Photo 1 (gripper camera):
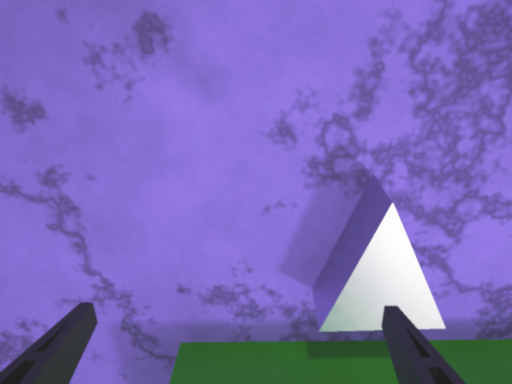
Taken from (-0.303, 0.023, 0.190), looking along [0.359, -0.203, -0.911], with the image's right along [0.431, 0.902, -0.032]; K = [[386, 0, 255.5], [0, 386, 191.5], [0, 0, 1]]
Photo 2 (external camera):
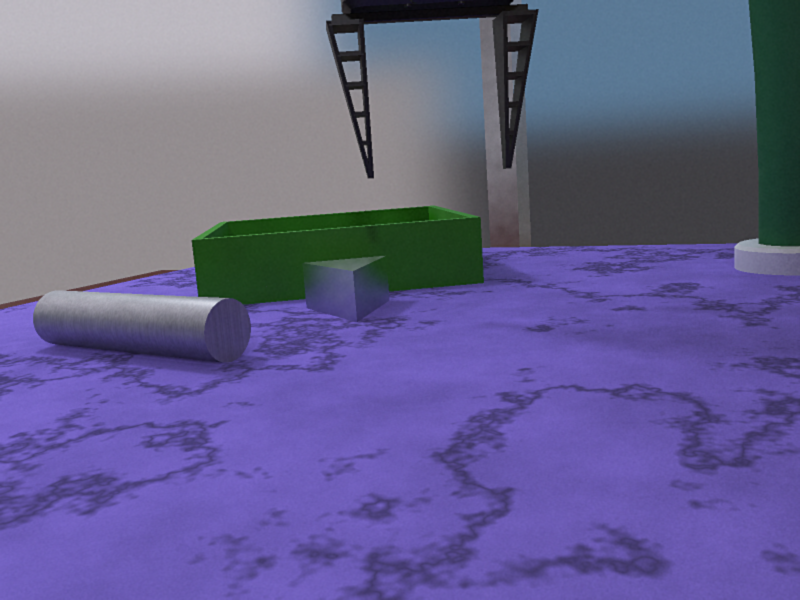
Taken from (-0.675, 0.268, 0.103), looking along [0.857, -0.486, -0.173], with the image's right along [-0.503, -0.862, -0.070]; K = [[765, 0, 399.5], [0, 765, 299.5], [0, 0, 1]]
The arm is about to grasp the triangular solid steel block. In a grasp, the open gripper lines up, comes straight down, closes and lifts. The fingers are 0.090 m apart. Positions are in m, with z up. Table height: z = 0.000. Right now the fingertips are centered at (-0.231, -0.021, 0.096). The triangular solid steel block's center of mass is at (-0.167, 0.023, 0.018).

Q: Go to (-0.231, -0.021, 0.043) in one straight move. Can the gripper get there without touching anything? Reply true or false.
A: true
